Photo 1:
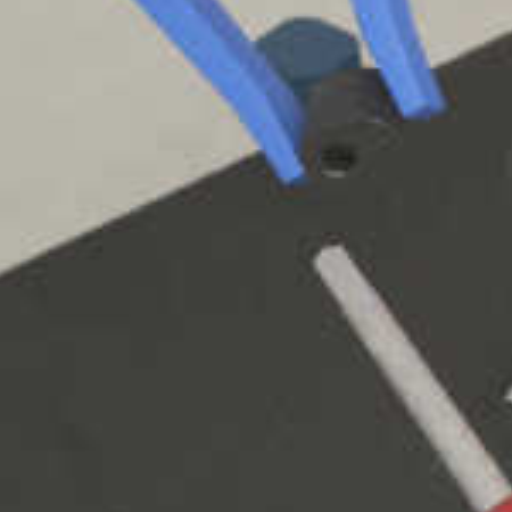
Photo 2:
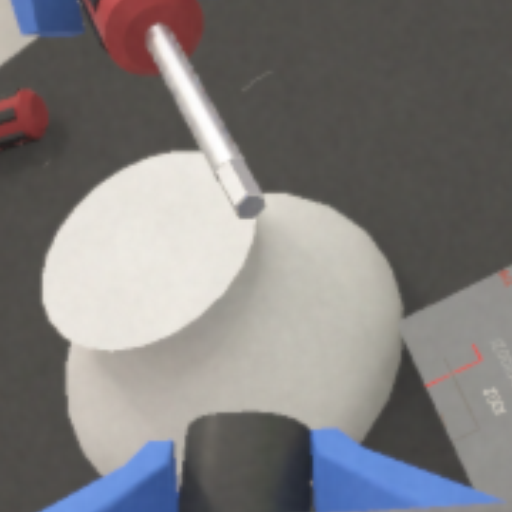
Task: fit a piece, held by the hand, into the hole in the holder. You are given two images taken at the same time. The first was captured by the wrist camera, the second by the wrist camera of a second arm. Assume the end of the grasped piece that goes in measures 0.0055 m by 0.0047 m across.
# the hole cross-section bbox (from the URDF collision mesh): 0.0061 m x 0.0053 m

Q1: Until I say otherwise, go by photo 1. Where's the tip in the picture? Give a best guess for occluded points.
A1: (329, 258)

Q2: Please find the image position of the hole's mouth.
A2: (338, 160)

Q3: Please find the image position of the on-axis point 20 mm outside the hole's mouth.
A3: (329, 233)

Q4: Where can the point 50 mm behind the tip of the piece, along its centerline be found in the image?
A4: (490, 494)

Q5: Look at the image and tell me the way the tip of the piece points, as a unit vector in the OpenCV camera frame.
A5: [-0.49, -0.66, 0.57]

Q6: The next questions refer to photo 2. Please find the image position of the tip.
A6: (250, 207)

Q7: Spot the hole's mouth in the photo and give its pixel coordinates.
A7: (266, 432)

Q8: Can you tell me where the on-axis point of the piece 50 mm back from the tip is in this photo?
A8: (166, 52)

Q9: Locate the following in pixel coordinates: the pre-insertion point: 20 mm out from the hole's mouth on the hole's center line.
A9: (276, 313)

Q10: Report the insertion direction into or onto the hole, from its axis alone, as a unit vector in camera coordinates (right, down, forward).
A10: [-0.11, 0.86, -0.49]

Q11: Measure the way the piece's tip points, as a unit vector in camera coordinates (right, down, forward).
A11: [0.26, 0.64, -0.72]

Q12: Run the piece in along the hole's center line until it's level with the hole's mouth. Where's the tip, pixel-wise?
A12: (231, 413)

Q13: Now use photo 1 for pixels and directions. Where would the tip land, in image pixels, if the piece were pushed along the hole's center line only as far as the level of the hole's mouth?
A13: (345, 124)

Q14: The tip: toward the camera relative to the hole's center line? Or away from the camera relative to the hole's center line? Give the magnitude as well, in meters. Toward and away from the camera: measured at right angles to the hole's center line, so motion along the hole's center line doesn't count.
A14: toward, 0.0075 m

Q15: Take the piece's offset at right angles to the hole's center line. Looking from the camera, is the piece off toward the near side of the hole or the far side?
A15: Near side

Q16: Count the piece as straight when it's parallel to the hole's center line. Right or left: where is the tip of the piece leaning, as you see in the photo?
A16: left

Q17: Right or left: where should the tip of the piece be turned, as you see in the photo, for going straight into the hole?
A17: right

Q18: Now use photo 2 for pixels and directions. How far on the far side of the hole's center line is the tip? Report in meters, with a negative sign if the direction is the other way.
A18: -0.0054

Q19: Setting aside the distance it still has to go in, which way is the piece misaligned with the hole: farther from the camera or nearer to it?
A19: Nearer
